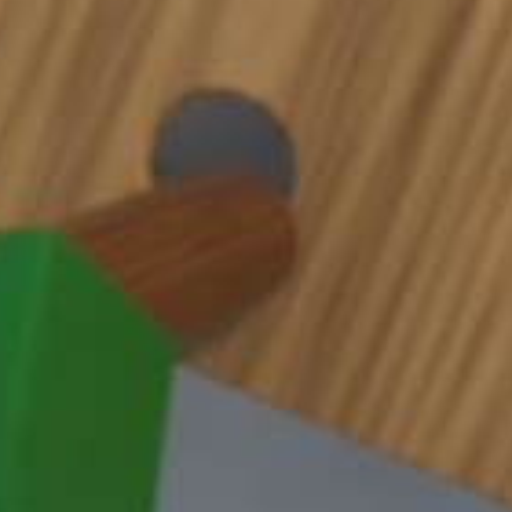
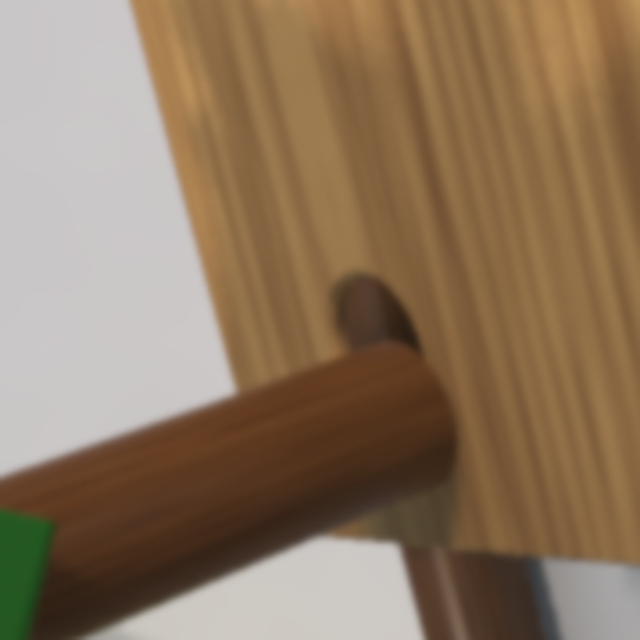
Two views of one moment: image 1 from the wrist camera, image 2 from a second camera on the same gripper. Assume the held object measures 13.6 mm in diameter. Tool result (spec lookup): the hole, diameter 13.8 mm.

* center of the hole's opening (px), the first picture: (216, 168)
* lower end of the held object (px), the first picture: (224, 239)
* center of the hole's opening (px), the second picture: (375, 352)
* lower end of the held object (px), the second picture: (408, 414)
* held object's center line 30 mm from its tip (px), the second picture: (77, 544)
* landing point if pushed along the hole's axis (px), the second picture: (412, 413)
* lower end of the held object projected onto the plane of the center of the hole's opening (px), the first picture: (226, 238)
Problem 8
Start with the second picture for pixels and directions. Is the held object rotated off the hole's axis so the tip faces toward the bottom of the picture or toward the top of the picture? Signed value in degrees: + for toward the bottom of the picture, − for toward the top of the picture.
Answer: -1
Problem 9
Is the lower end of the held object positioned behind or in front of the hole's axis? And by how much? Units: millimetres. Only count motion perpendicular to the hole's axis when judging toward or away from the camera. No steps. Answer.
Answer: in front, 2.2 mm
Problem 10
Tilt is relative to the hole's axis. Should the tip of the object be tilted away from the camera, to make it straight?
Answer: No
